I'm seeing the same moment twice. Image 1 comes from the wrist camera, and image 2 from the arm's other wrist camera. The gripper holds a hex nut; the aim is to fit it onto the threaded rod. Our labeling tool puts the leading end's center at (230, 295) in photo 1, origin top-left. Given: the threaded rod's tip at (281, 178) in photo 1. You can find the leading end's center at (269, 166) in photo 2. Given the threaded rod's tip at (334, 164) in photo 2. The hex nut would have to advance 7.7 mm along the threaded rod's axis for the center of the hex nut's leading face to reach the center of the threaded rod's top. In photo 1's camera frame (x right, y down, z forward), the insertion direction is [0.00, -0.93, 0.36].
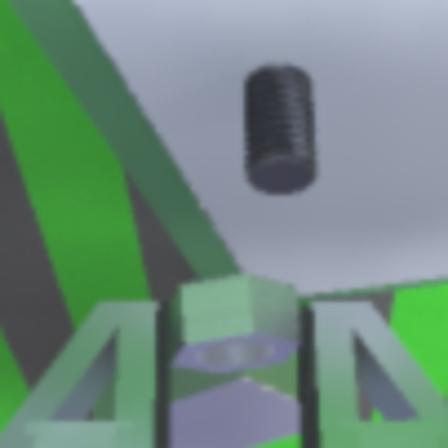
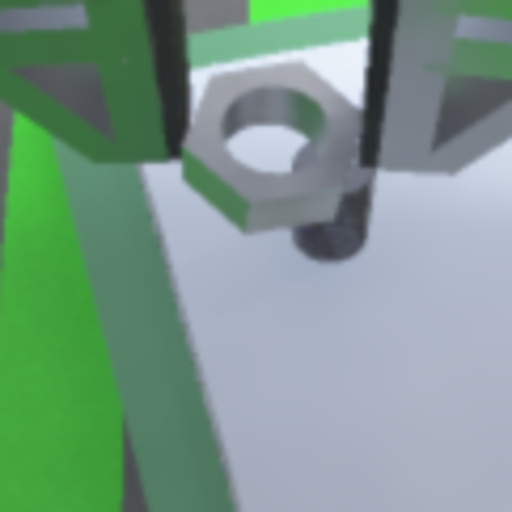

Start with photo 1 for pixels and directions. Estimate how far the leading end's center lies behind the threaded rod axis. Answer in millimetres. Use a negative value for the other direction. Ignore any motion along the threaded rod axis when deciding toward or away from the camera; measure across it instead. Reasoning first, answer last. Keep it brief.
Photo 1: leading end at (230, 295), threaded rod at (281, 178)
Photo 2: leading end at (269, 166), threaded rod at (334, 164)
Let g be the gap along the axis, d the offset away from photo 1's camera, and s the offset to the right in photo 1
s ≈ -4.4 mm
In photo 1 it looks 9.5 mm out along the axis: 0.85 g + 0.52 d + 0.01 s = 9.5
In photo 2 it looks -0.3 mm out along the axis: 0.59 g - 0.81 d + 0.06 s = -0.3
Solving: g = 7.7 mm, d = 5.7 mm
Answer: +5.7

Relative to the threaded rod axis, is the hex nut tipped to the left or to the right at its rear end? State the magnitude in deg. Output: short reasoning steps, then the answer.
Leading end at (230, 295)
10 mm back along its center line: (241, 412)
If it were straight, that would be at (231, 408)
The difference has a component of 9.6 px to the right
At about 12.53 px/mm, that's 9.6 / 12.53 = 0.8 mm
Its rear end leans asin(0.8 / 10) = 5° that way, so its leading end points to the left
Answer: 5 degrees right

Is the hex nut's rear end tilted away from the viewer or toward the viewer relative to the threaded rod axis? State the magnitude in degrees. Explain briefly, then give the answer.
If it were straight, the hex nut would be seen about 63° from end-on
It's seen about 71° from end-on
Its rear end leans 71 - 63 = 8° away from the viewer, so its leading end points toward the viewer
Answer: 8 degrees away
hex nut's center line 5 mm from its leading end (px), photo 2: (275, 129)
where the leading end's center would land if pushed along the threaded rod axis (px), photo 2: (270, 227)
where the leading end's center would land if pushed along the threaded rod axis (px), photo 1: (229, 214)

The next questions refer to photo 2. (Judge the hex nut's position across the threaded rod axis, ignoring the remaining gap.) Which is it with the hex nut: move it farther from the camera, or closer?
Move it farther from the camera, 5.8 mm.
